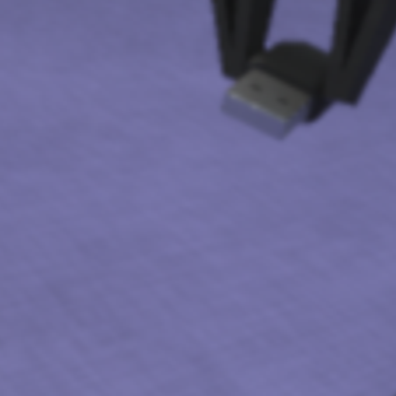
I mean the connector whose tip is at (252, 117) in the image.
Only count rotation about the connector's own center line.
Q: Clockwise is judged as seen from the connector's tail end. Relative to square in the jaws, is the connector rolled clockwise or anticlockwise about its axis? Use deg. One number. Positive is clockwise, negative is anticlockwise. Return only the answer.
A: -16

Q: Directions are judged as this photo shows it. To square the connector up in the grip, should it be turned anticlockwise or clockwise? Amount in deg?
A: 16° anticlockwise

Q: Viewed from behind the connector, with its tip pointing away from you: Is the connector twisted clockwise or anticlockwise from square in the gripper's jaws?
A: Anticlockwise
